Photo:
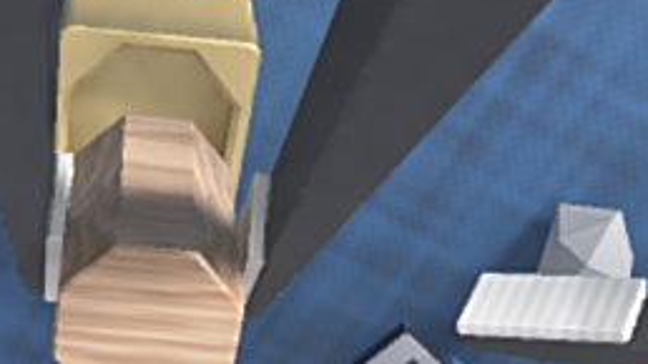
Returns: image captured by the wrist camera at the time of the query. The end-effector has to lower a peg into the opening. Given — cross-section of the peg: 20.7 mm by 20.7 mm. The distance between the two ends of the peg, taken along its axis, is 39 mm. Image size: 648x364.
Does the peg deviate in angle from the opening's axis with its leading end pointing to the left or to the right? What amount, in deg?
0 degrees
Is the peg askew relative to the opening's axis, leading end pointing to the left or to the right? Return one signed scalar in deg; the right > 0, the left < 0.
0
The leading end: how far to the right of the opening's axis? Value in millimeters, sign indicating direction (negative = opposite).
0.2
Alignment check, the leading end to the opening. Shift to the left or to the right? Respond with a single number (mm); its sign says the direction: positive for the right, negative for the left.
-0.2
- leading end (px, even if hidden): (148, 190)
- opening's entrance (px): (147, 134)
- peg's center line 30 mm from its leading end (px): (146, 295)
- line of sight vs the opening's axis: 21 degrees
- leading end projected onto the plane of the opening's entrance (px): (149, 134)
